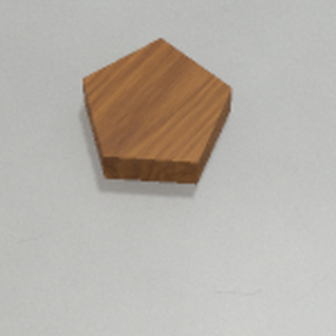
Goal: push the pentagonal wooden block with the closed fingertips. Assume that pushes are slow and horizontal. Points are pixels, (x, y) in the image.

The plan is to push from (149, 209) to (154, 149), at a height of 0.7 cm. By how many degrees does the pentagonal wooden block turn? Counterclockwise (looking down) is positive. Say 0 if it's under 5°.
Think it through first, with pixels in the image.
In the image, it goes mostly up.
The center of mass is at (155, 115).
The push's line passes through the center of mass.
Pushing up, through the center of mass, slides it with almost no turn.
Answer: 0
